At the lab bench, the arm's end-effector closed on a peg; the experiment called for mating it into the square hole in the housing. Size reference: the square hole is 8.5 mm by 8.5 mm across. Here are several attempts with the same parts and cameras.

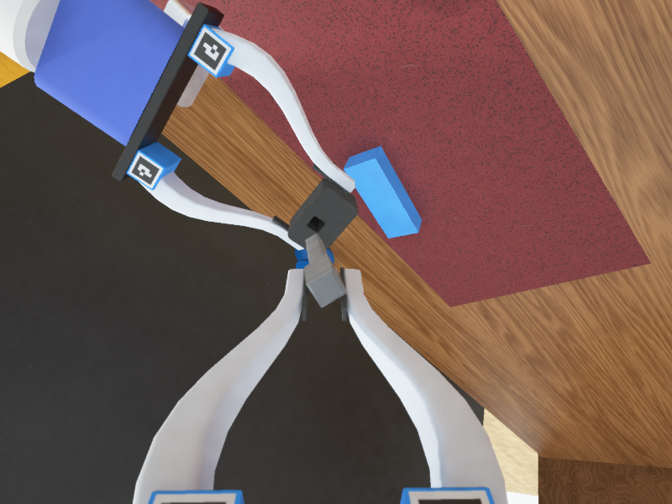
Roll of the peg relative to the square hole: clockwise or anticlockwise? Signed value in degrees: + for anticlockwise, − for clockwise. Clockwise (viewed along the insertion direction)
-23
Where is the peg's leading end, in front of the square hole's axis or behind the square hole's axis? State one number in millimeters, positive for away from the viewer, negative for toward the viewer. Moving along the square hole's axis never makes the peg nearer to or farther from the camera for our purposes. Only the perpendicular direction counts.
2.0
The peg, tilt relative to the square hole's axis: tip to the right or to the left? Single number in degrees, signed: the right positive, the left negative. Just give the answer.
-4
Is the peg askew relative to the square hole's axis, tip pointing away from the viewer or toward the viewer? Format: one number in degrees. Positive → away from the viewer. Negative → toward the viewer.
16
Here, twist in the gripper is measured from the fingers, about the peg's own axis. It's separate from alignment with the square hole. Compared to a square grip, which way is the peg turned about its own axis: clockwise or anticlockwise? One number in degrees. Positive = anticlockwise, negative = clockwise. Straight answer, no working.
31
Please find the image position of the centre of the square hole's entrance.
(316, 224)
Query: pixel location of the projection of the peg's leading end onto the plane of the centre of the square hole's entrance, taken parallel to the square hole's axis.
(315, 227)
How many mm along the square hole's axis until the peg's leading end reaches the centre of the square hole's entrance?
18.4 mm

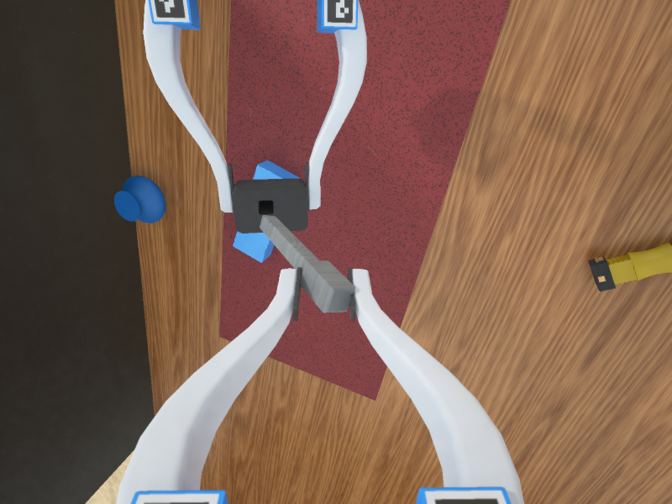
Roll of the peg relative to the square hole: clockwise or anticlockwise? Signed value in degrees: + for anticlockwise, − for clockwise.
-18
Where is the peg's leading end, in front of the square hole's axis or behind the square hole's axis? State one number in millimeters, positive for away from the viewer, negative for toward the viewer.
1.8
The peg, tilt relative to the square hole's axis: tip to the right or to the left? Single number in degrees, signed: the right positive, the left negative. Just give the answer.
-21
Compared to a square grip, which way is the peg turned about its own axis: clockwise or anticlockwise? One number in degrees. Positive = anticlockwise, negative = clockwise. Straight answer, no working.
-18
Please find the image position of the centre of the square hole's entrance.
(265, 207)
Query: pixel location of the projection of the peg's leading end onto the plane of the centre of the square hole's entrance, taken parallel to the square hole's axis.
(268, 210)
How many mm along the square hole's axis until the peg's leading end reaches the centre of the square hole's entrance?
15.6 mm

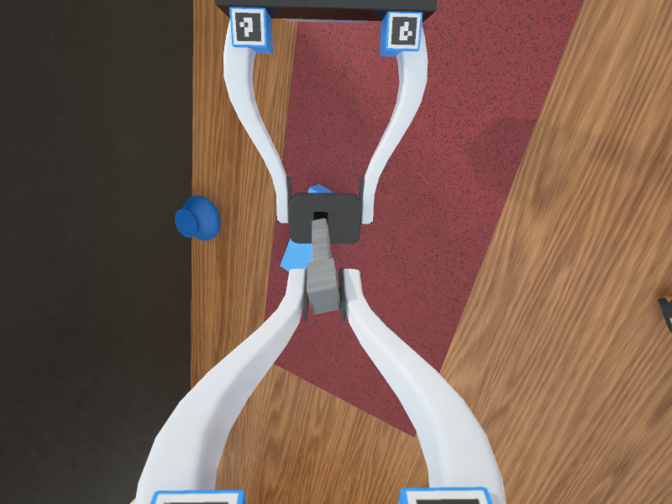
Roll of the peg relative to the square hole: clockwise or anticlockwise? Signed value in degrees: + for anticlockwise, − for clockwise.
12
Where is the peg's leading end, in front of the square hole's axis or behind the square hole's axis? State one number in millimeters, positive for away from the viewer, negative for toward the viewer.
0.0
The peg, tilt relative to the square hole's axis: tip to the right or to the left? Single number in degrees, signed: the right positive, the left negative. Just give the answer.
-2
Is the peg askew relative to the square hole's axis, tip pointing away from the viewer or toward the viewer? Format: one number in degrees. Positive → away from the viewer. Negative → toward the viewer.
0
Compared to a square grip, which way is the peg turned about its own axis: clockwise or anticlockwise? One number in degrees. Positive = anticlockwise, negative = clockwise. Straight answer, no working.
12
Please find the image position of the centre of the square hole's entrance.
(320, 218)
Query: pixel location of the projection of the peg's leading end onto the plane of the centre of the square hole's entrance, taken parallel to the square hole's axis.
(320, 218)
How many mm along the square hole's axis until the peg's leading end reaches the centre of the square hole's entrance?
11.2 mm

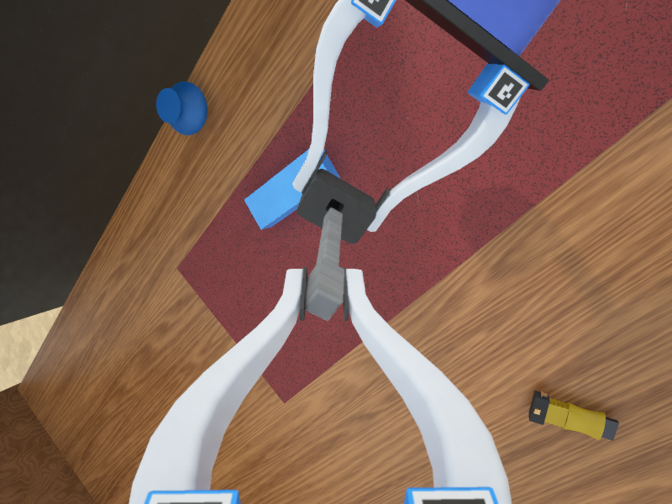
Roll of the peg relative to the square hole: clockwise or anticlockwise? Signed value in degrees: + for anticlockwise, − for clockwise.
0
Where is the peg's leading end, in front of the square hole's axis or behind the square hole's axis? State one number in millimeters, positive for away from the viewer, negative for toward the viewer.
-0.1
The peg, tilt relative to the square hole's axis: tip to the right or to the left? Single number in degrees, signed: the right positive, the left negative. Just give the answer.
0
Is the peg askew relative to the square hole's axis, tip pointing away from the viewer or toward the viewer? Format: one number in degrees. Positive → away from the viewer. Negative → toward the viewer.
0
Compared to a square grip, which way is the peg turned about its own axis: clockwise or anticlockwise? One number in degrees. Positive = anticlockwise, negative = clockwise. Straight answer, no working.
-30
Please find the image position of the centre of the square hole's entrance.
(334, 207)
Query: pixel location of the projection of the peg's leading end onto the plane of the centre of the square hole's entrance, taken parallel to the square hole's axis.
(334, 207)
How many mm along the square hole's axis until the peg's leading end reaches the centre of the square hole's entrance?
11.4 mm

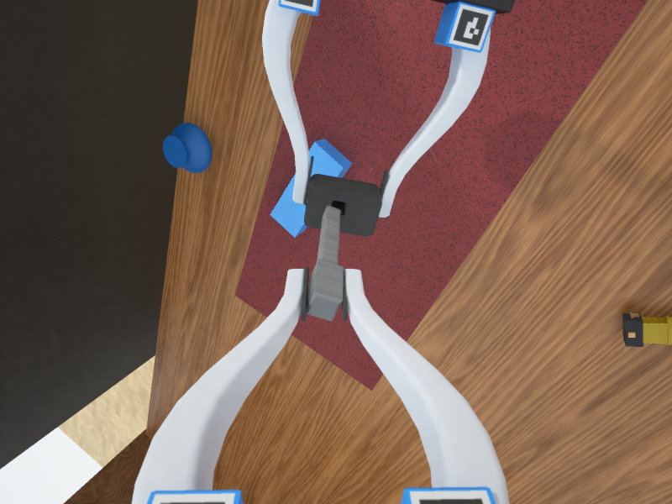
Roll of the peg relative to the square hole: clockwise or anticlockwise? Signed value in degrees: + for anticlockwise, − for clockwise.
-10
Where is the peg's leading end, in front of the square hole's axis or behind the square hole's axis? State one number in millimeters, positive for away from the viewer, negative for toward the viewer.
-0.8
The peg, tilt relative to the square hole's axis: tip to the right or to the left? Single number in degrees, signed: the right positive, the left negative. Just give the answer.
2
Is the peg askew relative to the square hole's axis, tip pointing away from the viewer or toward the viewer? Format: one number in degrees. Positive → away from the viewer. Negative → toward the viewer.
2
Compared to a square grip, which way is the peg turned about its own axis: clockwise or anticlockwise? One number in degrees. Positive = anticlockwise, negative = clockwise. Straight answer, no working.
-20
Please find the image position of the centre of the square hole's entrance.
(338, 208)
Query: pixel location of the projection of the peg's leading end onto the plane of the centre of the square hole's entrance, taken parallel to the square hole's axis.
(331, 207)
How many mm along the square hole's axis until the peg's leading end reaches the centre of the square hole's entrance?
7.4 mm

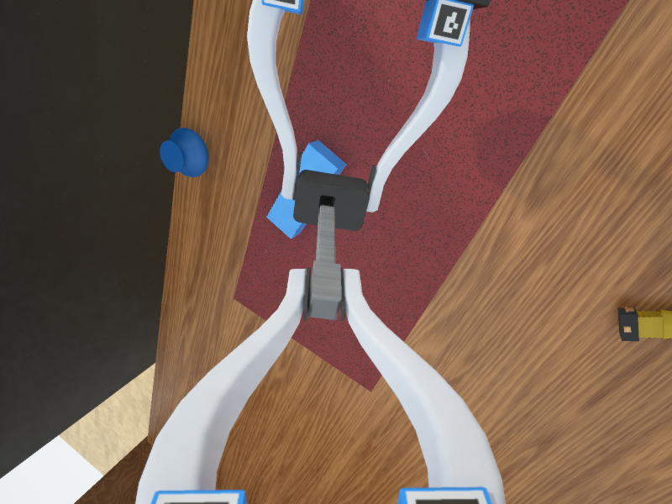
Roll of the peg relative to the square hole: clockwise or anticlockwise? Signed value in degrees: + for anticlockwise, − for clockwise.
0
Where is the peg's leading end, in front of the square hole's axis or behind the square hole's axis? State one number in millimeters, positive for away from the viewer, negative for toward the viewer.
-0.2
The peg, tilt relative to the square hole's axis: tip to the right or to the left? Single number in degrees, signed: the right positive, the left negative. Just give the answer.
0
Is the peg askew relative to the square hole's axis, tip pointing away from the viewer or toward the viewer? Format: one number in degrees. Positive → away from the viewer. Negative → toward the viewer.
0
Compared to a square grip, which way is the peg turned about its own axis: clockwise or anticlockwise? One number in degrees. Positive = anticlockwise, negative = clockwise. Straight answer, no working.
-9
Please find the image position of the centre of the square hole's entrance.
(326, 202)
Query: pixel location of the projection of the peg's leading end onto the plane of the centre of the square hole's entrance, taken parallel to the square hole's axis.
(326, 202)
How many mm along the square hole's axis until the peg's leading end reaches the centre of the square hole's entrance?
11.9 mm
